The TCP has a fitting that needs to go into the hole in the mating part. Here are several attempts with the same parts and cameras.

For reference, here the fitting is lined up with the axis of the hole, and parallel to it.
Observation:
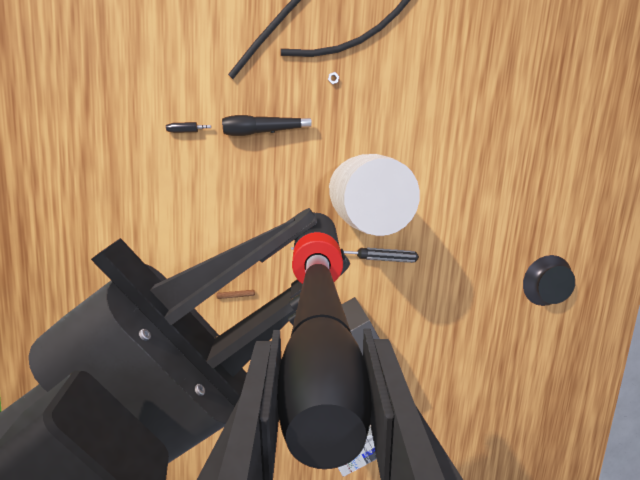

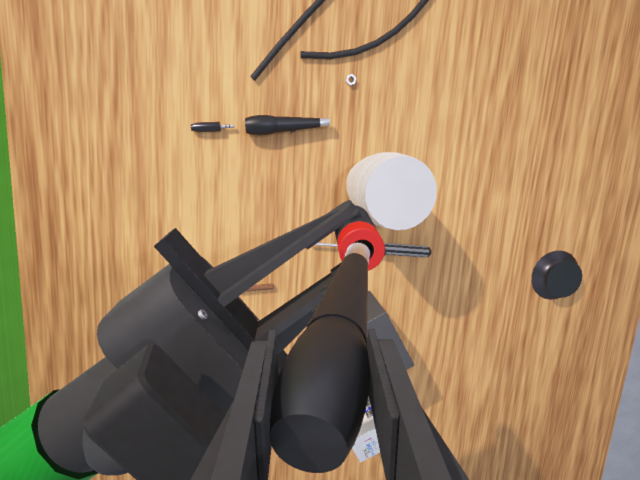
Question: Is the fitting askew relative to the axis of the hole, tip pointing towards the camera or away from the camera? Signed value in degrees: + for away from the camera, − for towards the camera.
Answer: -1
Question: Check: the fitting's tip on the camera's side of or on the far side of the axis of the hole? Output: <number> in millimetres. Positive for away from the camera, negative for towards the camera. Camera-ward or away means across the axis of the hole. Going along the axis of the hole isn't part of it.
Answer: -7
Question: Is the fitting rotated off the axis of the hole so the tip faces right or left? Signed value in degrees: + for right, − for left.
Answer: +14
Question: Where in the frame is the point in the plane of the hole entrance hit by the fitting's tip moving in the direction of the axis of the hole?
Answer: [353, 237]

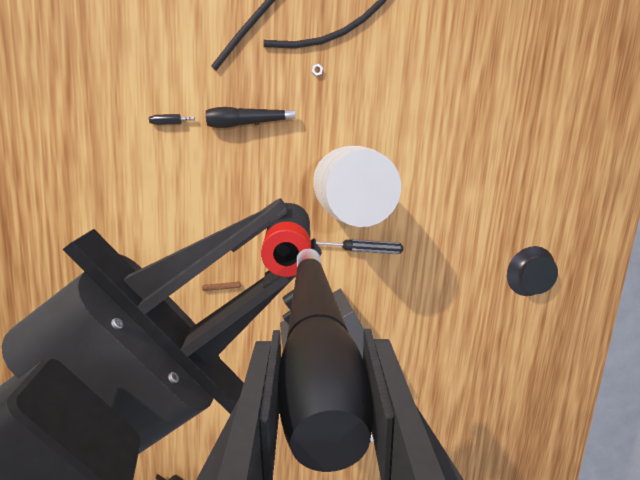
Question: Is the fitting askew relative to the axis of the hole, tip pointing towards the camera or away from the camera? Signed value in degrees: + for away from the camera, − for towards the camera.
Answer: -1
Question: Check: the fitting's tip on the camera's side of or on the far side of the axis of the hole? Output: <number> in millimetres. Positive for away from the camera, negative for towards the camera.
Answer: 0
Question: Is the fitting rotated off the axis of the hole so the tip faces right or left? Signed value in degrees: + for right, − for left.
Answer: -2
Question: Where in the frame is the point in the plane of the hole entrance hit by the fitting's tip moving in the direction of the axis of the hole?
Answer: [308, 255]

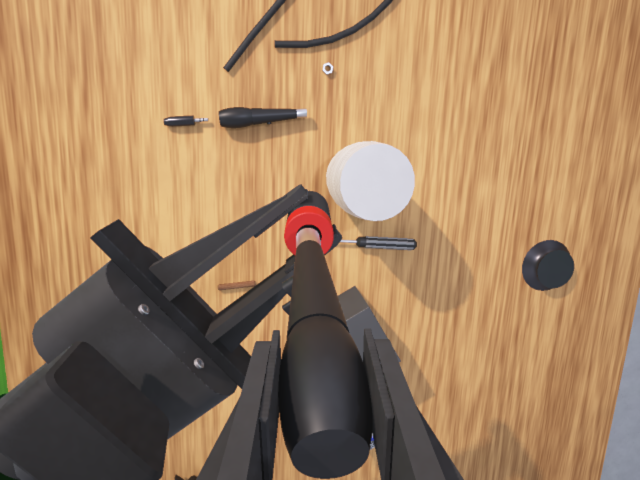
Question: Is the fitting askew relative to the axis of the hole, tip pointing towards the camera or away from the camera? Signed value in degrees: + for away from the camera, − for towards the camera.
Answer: -11
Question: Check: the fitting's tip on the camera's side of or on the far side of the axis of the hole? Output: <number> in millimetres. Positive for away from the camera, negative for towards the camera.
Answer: -2
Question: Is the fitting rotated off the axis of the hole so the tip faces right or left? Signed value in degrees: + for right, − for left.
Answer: -3
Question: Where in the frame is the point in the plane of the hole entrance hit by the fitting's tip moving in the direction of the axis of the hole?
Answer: [307, 231]

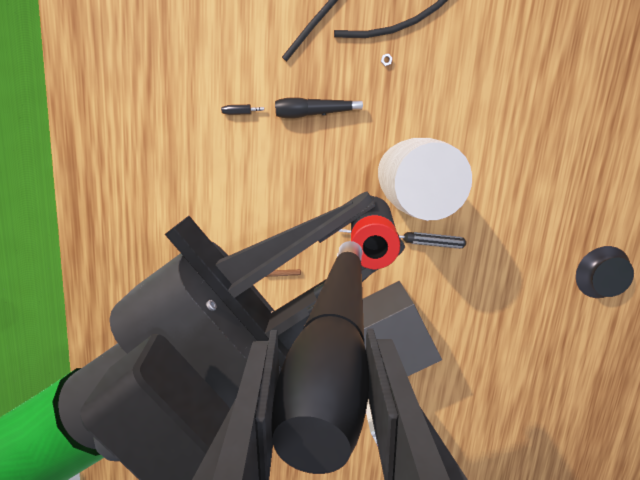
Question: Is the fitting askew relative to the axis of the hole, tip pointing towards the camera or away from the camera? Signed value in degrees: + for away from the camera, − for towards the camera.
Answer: -3
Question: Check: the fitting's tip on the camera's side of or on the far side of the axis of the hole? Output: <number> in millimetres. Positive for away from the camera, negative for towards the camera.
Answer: -3
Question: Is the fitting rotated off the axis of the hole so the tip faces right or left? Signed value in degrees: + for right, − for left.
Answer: +5
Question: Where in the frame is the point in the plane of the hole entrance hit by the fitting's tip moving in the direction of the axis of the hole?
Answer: [350, 242]

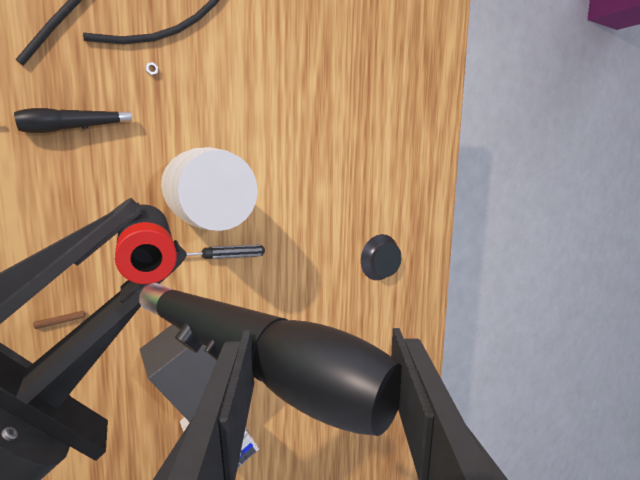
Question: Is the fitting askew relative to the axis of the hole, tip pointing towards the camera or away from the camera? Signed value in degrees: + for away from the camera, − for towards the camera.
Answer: +2
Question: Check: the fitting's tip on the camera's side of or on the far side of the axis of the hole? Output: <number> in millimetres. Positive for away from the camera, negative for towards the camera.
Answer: +10
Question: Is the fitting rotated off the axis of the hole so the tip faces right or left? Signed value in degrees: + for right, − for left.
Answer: -30
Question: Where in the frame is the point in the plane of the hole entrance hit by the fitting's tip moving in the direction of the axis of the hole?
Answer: [150, 283]

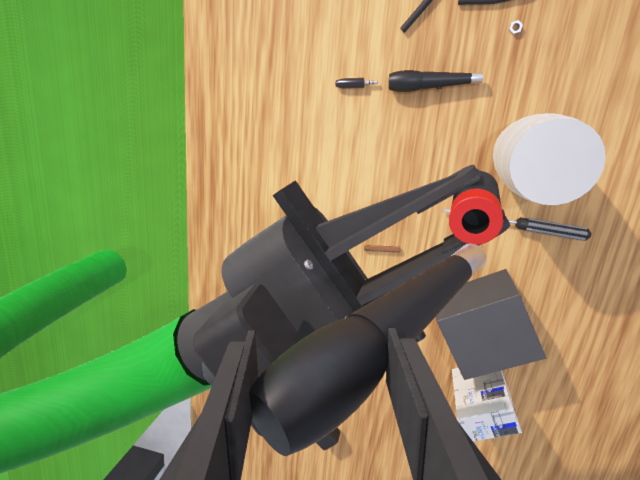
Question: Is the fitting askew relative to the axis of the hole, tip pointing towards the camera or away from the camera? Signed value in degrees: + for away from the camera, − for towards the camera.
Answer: -4
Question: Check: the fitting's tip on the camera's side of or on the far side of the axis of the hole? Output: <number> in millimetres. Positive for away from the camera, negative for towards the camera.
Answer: +2
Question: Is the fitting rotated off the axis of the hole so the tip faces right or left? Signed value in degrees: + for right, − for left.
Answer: +27
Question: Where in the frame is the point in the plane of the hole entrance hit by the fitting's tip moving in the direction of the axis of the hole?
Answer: [474, 226]

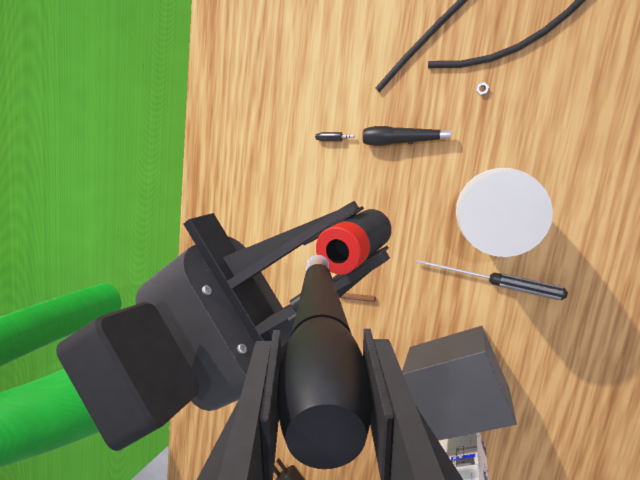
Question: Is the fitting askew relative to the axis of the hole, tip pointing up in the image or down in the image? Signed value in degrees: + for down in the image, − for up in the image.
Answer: -3
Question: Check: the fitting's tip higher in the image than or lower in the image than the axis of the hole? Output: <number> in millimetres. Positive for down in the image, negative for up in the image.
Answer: +3
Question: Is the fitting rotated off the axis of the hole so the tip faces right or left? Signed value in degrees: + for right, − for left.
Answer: -27
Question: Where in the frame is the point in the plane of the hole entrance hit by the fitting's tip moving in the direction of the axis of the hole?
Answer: [328, 258]
